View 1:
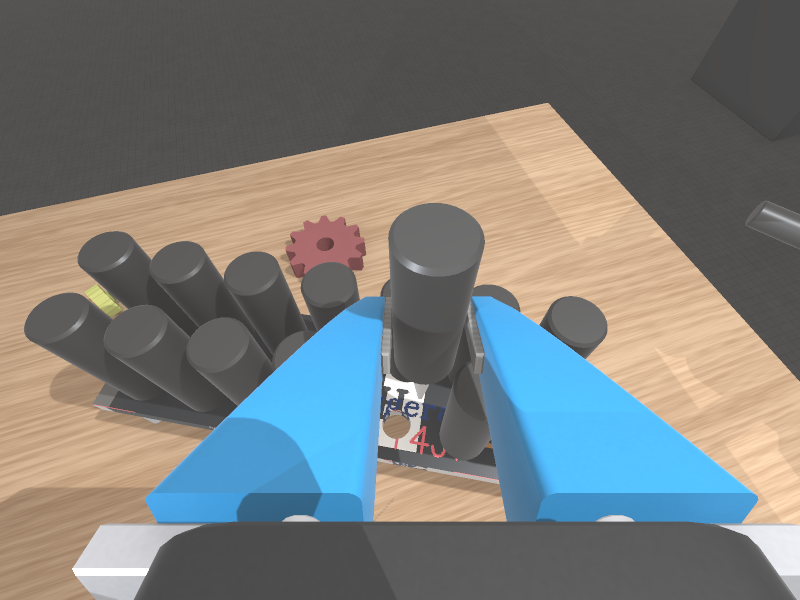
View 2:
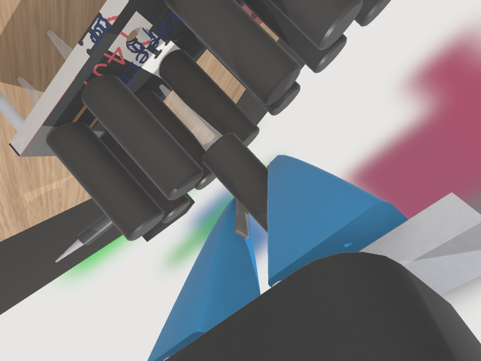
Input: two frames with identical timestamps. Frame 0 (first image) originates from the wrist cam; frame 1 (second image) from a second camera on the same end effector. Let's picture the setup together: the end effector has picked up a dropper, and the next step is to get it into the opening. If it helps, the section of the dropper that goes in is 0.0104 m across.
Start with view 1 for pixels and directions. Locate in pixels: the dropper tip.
(420, 396)

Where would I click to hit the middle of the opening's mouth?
(396, 424)

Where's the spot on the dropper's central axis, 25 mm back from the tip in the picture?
(422, 372)

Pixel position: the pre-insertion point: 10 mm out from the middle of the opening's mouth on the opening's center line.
(395, 417)

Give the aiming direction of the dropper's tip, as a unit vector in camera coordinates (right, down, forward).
[-0.01, 0.55, 0.83]

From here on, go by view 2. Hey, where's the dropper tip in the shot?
(161, 86)

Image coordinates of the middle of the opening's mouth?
(138, 40)

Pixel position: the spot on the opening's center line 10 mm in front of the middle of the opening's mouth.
(154, 57)

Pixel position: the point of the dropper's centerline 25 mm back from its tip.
(198, 126)

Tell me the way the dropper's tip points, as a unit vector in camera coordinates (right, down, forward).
[-0.68, -0.73, 0.08]

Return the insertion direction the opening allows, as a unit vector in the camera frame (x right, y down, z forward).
[-0.68, -0.73, 0.09]

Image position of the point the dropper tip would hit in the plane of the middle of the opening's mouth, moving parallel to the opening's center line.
(139, 63)

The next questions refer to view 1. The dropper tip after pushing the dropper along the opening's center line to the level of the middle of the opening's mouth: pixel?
(419, 408)

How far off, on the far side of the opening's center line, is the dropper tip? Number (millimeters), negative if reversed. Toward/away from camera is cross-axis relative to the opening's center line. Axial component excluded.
6.7

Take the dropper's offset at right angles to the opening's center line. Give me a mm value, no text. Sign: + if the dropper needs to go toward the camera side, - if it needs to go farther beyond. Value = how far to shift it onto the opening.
6.7

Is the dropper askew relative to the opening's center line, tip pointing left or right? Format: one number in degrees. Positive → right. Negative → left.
0

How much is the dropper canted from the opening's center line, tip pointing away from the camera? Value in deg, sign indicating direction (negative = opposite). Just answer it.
0
